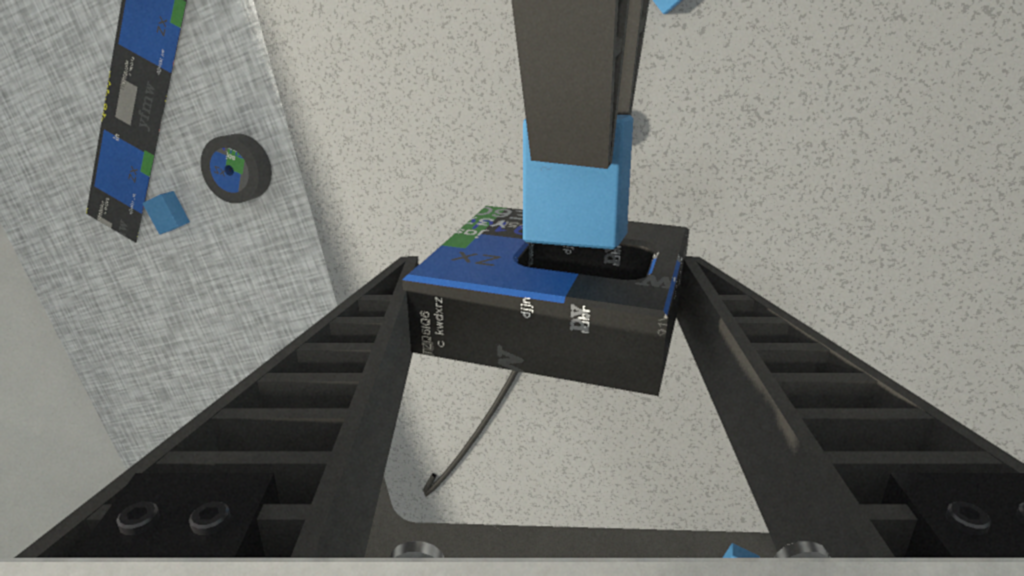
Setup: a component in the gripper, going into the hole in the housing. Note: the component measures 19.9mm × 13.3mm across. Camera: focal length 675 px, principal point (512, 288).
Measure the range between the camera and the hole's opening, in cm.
14.6 cm

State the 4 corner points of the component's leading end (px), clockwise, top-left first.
(525, 241), (541, 228), (624, 235), (614, 249)

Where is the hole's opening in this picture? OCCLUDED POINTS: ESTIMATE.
(586, 253)

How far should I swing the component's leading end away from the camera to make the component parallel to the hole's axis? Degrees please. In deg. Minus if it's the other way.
7

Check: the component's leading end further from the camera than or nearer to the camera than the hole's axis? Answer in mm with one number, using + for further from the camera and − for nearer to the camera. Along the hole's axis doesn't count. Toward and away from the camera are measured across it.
-1

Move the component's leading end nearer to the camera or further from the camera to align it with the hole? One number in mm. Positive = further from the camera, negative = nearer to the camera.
1

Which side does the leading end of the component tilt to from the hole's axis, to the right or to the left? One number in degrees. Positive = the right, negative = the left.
1

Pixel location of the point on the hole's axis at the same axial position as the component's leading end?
(587, 237)

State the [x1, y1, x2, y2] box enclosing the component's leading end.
[525, 228, 624, 249]

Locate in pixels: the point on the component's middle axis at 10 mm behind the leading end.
(577, 191)

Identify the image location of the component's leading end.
(575, 238)

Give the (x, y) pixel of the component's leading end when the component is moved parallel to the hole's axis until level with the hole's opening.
(575, 254)

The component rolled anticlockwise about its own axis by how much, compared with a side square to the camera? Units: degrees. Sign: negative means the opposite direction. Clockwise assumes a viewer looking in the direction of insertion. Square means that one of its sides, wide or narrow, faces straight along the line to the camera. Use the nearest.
-13

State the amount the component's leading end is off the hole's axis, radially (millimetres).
3 mm
